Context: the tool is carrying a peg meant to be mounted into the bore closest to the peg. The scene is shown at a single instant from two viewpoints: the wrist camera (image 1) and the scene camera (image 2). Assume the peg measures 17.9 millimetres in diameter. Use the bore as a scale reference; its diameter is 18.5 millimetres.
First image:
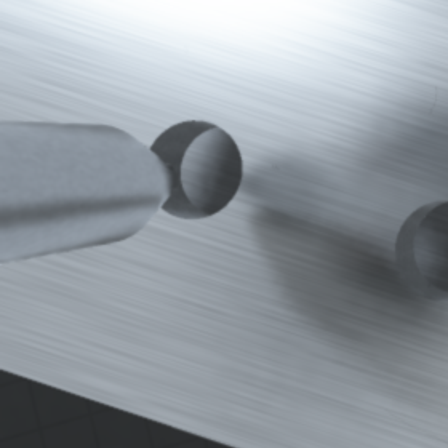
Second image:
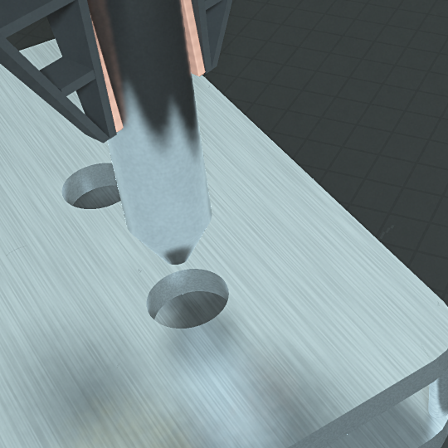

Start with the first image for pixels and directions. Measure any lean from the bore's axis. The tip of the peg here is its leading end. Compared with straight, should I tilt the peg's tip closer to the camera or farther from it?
Closer to the camera.
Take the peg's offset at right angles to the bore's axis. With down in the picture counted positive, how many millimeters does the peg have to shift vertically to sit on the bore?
-1.9 mm
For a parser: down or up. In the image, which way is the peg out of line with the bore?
down
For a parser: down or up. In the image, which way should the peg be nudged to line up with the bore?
up
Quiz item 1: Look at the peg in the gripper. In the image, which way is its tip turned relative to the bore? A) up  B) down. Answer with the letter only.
A
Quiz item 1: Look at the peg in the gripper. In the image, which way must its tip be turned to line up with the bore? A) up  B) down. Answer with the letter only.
B
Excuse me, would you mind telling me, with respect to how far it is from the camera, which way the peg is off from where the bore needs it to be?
Too near the camera
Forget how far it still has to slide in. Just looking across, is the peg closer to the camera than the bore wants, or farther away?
closer
